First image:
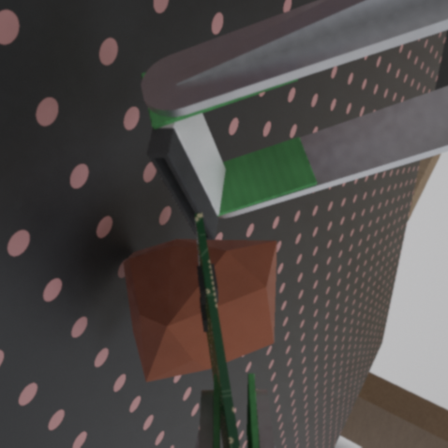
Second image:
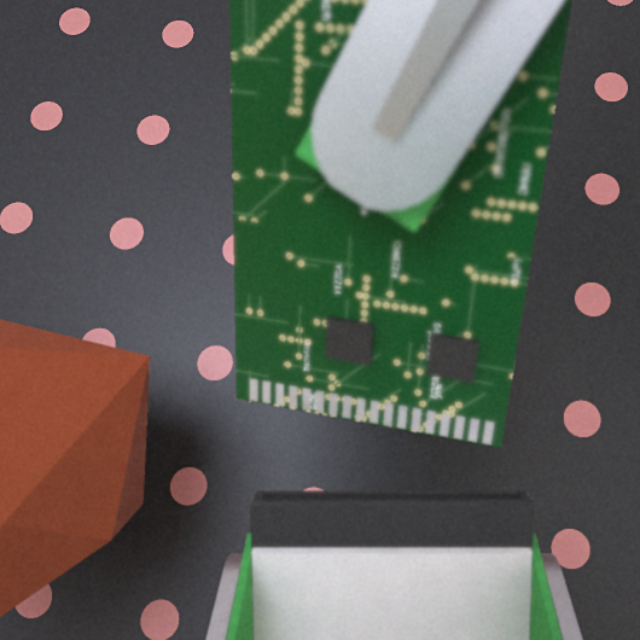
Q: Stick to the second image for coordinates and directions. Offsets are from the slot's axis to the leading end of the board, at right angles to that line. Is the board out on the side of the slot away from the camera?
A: No
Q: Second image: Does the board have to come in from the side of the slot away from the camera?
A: No
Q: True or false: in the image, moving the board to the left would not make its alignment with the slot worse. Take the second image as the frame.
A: False
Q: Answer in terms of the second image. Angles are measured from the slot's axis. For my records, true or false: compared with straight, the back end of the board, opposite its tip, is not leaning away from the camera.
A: True
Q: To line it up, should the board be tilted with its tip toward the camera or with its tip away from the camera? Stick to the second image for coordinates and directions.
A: Tilt it 17.2° with its tip toward the camera.
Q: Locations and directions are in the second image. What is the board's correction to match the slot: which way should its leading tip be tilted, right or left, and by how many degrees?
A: Right, 3.6 degrees
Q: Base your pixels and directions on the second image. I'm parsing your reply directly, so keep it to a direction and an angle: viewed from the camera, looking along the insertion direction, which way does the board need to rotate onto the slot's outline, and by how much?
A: counterclockwise 13.0°
